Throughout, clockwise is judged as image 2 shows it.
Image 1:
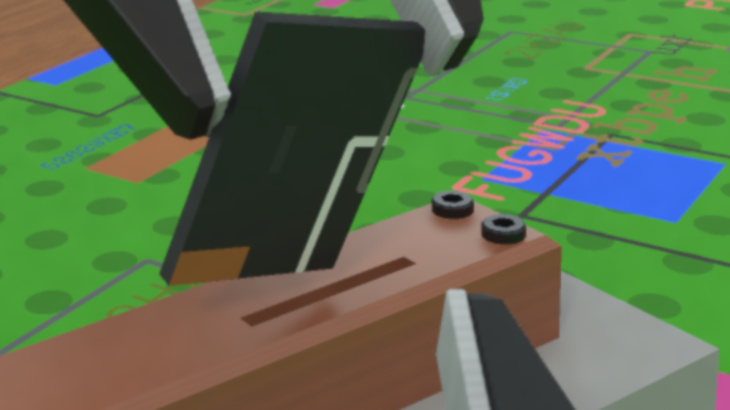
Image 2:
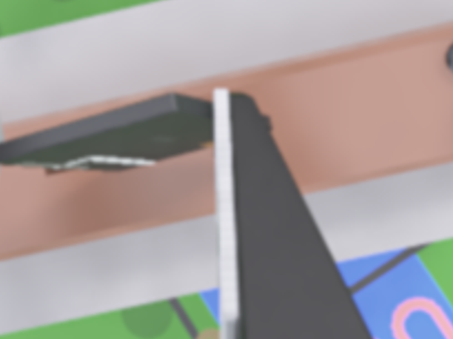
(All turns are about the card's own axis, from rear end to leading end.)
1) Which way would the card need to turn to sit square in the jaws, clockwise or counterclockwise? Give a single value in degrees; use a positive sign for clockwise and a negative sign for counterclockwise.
11
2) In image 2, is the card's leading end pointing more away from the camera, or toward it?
Away
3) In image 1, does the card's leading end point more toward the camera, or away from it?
Away
